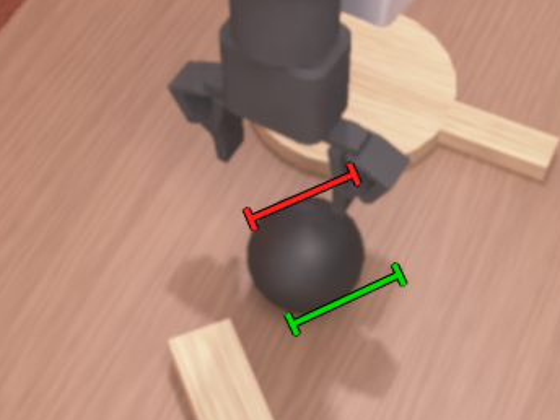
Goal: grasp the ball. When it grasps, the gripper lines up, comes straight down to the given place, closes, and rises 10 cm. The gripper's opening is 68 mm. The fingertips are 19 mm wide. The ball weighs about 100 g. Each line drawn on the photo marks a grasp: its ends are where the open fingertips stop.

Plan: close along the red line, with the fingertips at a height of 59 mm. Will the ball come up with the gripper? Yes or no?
No
